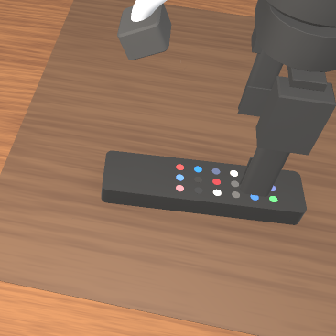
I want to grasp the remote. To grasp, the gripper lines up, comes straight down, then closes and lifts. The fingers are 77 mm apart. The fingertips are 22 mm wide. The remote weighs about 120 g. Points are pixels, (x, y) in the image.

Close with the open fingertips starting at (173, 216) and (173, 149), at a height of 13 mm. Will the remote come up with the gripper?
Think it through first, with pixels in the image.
Way in: clear.
The fingers overlap it by 5 mm from their tips.
Width at the pads: 45 mm
Once gripped, the pads press on it head-on.
Weight: about 120 g
Center of mass: (200, 186), 24 mm horizontally from the middle of where it's gripped
The pads can hold that.
Answer: Yes
